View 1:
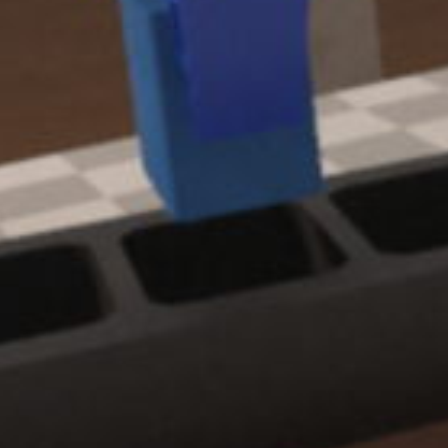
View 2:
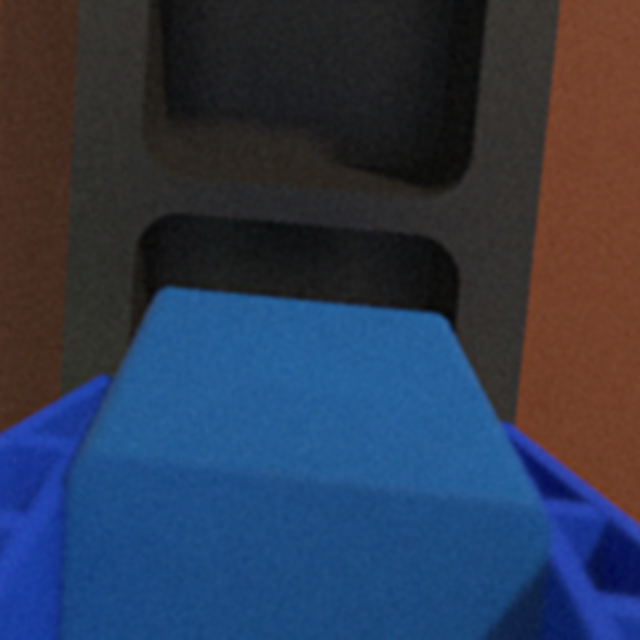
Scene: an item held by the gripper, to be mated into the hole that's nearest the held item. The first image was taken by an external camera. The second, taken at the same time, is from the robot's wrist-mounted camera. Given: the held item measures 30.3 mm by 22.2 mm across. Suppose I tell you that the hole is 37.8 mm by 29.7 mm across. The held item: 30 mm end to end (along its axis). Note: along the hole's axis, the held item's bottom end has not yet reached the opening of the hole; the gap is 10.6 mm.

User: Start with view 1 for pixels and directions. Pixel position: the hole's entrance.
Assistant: [230, 248]

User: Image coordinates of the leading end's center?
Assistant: [230, 179]

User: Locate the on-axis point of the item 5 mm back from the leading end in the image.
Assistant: [226, 148]

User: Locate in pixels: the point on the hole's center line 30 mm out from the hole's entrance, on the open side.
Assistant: [206, 58]

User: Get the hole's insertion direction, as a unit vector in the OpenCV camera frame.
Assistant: [0.09, 0.98, 0.20]

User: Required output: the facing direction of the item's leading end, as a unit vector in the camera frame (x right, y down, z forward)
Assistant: [0.09, 0.98, 0.19]

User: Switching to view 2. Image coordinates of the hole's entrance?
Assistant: [288, 347]

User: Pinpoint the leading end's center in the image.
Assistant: [292, 404]

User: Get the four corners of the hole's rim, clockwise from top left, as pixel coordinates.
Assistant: [136, 208], [465, 238], [440, 485], [123, 448]

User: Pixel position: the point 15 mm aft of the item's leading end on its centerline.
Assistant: [292, 493]

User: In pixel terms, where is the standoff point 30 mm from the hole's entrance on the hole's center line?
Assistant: [287, 509]

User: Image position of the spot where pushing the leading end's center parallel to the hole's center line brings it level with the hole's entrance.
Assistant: [291, 359]

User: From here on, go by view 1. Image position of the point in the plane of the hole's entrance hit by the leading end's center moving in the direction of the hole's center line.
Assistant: [239, 245]

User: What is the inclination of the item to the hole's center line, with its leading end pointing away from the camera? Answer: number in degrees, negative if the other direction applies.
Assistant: 0

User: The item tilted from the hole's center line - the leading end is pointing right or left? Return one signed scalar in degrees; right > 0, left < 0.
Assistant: 0

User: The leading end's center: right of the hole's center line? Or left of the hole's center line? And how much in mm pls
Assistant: 1.3 mm right

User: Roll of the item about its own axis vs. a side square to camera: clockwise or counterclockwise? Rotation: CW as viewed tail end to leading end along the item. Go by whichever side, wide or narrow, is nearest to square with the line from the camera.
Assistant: Counterclockwise

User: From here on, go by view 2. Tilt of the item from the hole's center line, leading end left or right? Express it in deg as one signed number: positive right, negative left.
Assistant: 0
